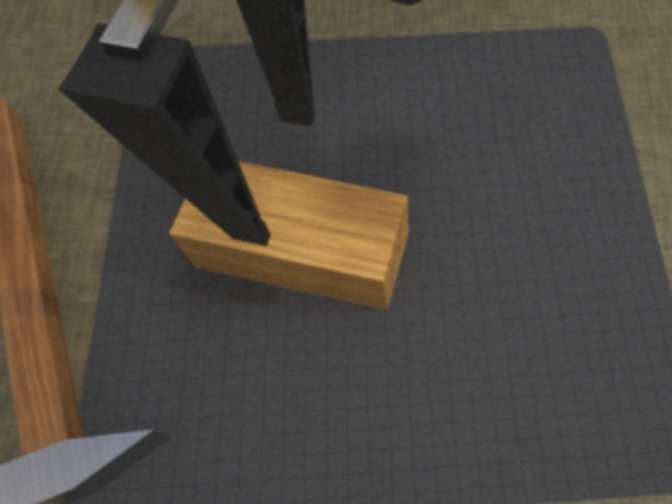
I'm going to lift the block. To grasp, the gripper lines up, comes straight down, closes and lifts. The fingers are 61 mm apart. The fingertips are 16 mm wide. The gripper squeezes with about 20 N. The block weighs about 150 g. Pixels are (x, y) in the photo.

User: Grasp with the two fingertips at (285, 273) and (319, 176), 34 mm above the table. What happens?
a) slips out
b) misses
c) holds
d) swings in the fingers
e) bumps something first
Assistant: c
